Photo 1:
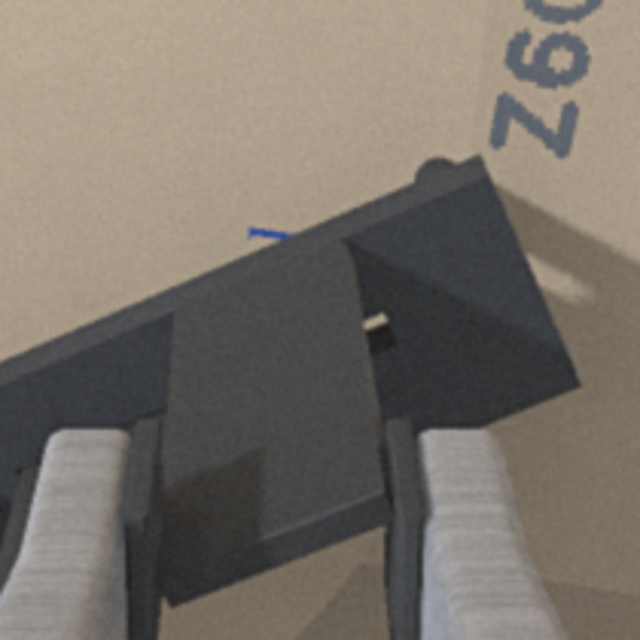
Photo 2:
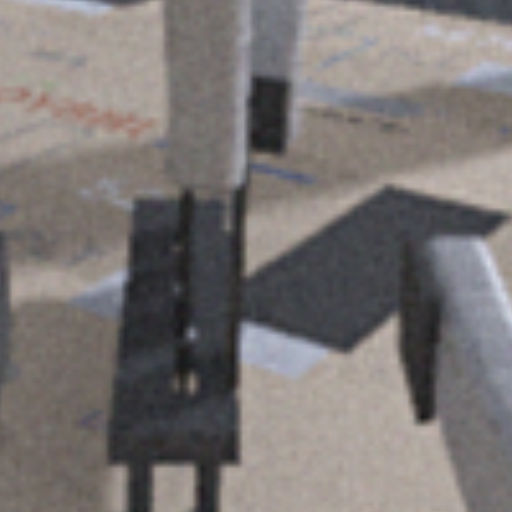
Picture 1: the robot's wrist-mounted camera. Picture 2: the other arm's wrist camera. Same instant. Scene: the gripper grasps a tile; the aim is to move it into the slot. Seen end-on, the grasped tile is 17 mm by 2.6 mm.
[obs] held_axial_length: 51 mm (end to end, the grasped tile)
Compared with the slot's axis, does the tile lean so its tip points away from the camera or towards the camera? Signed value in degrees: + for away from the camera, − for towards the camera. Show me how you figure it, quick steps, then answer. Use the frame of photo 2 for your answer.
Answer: If it were straight, the tile would be seen about 62° from end-on
It's seen about 60° from end-on
Its tail end leans 62 - 60 = 2° towards the camera, so its tip points away from the camera
Answer: 2
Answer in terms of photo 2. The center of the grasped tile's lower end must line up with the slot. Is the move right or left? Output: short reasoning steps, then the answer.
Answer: Tip at (232, 367), slot at (183, 368)
Gap along the axis ≈ 0.4 mm
Pushed straight in, it lands at (232, 369)
Its miss has a component of 48.9 px right
Scale that way ≈ 5.27 px/mm
Offset = 48.9 / 5.27 = 9.3 mm
Answer: Left
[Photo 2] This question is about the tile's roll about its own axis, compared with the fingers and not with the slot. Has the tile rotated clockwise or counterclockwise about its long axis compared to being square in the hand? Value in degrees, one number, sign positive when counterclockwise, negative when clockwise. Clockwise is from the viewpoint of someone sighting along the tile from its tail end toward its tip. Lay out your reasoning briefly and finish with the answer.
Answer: Across its tip, its midline runs from (225, 367) to (239, 367)
Square in the fingers, that would run from (226, 365) to (238, 369)
So it's rolled about 23° counterclockwise
Answer: 23
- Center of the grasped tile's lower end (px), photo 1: (263, 284)
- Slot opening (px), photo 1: (304, 366)
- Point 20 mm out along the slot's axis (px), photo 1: (307, 461)
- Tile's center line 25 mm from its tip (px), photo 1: (269, 394)
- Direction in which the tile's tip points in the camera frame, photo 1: [-0.02, -0.33, 0.94]
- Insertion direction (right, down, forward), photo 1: [0.00, -0.35, 0.94]
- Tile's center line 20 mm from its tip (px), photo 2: (236, 272)
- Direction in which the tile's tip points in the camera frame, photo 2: [-0.03, 0.94, 0.33]
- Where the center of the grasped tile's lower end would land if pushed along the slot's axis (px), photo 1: (263, 282)
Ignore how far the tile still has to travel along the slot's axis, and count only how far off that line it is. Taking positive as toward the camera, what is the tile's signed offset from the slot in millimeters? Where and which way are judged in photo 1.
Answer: +8.5 mm
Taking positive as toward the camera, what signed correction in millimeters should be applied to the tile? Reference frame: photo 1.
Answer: -8.5 mm
